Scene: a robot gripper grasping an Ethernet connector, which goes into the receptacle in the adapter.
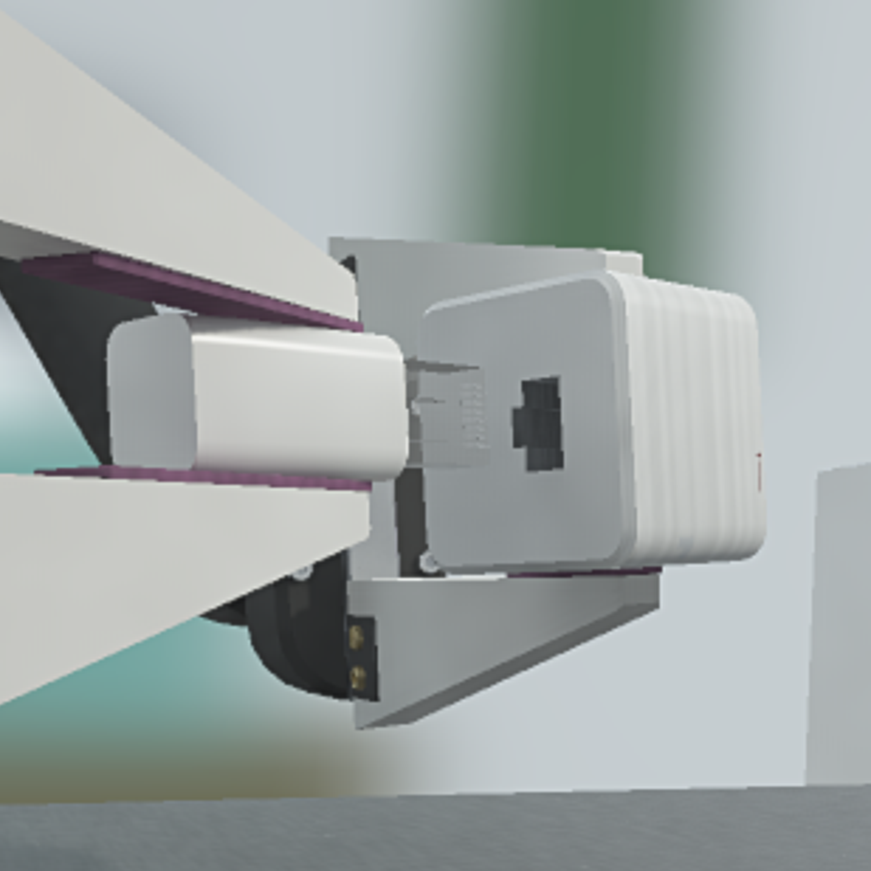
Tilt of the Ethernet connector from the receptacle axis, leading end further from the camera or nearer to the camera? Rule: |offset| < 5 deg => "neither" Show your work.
If it were straight, the Ethernet connector would be seen about 50° from end-on
It's seen about 48° from end-on
Its rear end leans 50 - 48 = 2° nearer to the camera, so its leading end points further from the camera
Answer: neither
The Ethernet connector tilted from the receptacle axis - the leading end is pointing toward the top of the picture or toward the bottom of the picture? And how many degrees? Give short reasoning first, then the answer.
Leading end at (469, 419)
30 mm back along its center line: (242, 404)
If it were straight, that would be at (236, 405)
The difference has a component of 1.7 px toward the top of the picture
At about 9.85 px/mm, that's 1.7 / 9.85 = 0.2 mm
Its rear end leans asin(0.2 / 30) = 0° that way
Answer: 0 deg
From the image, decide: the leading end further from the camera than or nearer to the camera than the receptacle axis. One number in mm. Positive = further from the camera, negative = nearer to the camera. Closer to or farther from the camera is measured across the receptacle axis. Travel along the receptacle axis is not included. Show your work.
Leading end at (469, 419), receptacle at (542, 424)
Gap along the axis ≈ 13.6 mm
Pushed straight in, it lands at (552, 423)
Its miss has a component of 9.9 px nearer to the camera
Scale that way ≈ 5.48 px/mm
Offset = 9.9 / 5.48 = 1.8 mm
Answer: -1.8
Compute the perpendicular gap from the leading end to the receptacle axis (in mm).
1.8 mm
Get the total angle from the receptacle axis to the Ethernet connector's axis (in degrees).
2 deg
